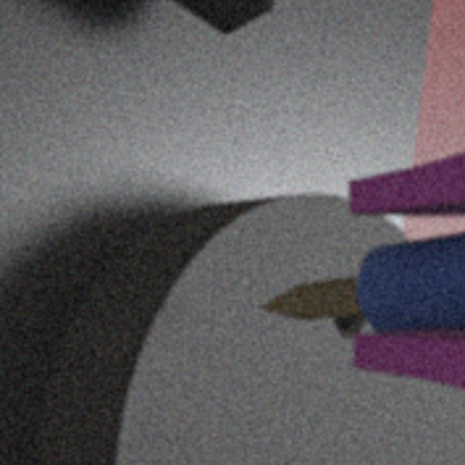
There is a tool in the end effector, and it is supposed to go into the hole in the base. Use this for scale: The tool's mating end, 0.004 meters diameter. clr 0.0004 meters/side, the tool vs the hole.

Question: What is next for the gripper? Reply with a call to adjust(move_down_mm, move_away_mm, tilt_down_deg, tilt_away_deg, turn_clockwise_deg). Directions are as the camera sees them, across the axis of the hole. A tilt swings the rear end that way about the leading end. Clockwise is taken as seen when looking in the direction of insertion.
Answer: adjust(0.8, 22.9, 5, 0, 0)
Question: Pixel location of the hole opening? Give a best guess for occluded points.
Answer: (349, 314)
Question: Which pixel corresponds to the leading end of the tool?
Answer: (263, 307)
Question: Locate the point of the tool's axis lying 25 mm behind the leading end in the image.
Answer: (450, 282)
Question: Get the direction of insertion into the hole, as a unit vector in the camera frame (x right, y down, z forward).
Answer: [-0.53, 0.00, 0.85]
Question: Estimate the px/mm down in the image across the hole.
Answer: 7.8
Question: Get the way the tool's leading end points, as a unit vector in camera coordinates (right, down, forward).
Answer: [-0.53, 0.09, 0.84]
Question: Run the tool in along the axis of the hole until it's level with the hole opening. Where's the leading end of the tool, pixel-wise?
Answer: (222, 307)
